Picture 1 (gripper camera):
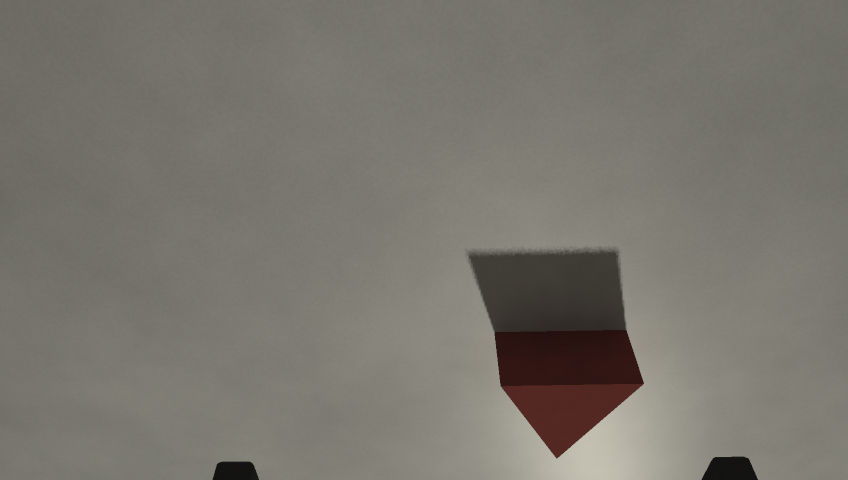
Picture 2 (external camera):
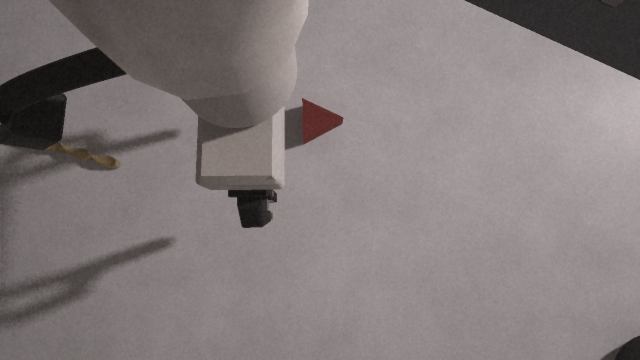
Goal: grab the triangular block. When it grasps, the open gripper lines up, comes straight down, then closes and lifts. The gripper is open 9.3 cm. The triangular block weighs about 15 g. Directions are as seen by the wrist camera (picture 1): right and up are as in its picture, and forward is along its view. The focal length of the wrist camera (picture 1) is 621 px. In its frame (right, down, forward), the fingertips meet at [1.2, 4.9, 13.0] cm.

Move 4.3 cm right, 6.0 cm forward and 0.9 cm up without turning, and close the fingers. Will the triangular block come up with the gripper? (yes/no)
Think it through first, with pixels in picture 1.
Open fingertips: [450, 372] and [755, 368]
Their height above the table: 1.0 cm
Way in: clear.
The fingers overlap it by 1.1 cm from their tips.
Width at the pads: 3.7 cm
Once gripped, the pads press on it about 5° from head-on.
Weight: about 15 g
Center of mass: [560, 383], 0.6 cm horizontally from the middle of where it's gripped
The pads can hold that.
Answer: yes

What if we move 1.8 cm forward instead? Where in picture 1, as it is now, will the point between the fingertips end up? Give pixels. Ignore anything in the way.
[473, 445]
